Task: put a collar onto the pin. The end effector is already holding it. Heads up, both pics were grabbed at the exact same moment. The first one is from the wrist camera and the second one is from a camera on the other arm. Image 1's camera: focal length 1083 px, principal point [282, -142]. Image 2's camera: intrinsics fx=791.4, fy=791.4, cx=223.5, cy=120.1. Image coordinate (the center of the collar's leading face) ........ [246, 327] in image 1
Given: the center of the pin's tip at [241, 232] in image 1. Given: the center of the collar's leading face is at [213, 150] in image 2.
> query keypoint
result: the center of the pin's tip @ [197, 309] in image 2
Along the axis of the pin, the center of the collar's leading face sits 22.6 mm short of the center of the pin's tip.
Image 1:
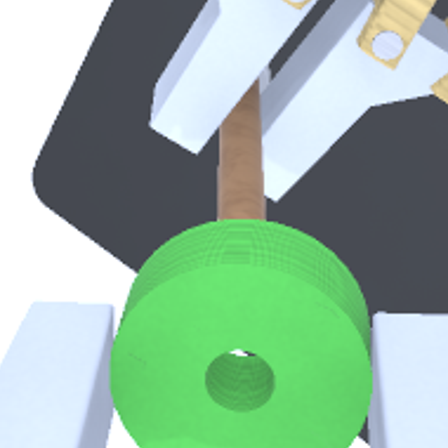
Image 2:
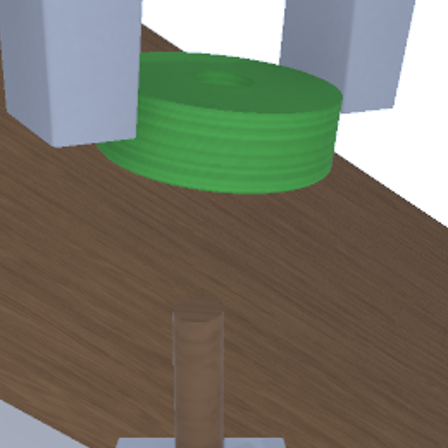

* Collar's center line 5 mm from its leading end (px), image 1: [242, 358]
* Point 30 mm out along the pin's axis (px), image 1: [243, 411]
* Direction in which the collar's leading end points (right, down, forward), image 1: [0.05, -0.22, 0.97]
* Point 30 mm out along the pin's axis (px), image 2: [195, 80]
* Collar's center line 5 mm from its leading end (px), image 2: [218, 108]
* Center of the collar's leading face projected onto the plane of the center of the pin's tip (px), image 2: [214, 324]
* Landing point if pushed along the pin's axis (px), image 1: [244, 204]

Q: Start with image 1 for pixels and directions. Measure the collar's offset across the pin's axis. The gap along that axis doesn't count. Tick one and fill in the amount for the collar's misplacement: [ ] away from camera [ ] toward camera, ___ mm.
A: Toward camera, 4.3 mm

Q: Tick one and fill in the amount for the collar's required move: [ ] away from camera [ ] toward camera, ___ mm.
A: Away from camera, 4.3 mm

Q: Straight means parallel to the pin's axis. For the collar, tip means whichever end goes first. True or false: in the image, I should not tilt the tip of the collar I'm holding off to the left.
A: False

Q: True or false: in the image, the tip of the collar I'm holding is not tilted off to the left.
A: True

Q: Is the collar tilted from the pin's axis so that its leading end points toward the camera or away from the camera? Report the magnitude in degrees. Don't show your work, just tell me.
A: Away, 4.6°

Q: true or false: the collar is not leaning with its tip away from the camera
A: false

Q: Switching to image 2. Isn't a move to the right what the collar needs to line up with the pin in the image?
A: No

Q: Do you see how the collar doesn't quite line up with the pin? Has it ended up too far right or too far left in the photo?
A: It's ended up too far right.
